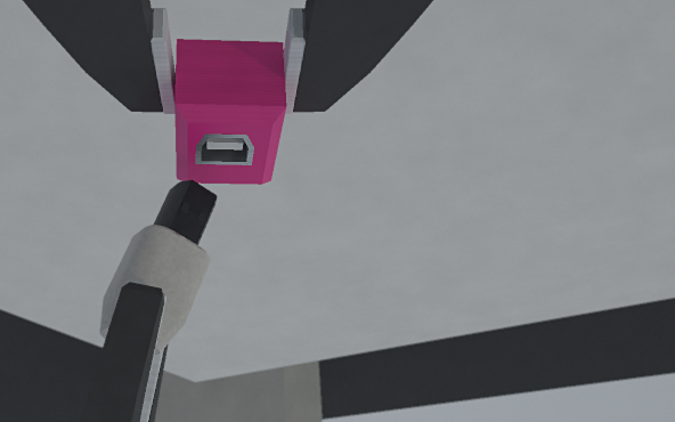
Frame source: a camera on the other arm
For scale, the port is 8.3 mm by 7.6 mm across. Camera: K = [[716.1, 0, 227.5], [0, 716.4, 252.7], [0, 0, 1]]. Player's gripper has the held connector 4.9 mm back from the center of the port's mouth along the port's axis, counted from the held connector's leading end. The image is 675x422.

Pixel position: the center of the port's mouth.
(224, 149)
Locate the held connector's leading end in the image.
(196, 193)
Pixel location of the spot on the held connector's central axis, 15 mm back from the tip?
(165, 262)
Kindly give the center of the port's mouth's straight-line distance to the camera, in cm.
12.9 cm
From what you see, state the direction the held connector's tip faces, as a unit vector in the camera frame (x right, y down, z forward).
[0.34, -0.83, 0.44]
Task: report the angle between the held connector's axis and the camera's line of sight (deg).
60°
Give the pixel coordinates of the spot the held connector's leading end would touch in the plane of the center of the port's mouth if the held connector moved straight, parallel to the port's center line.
(196, 170)
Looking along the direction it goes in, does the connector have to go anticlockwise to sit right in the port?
Yes
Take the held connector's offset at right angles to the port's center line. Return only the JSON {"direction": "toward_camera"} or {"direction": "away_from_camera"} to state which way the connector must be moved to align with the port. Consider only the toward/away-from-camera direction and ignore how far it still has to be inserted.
{"direction": "toward_camera"}
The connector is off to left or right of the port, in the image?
Left
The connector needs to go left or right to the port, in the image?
Right
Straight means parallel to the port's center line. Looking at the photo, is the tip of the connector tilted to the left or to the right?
To the right.
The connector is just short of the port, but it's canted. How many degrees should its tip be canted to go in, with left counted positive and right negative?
+20°
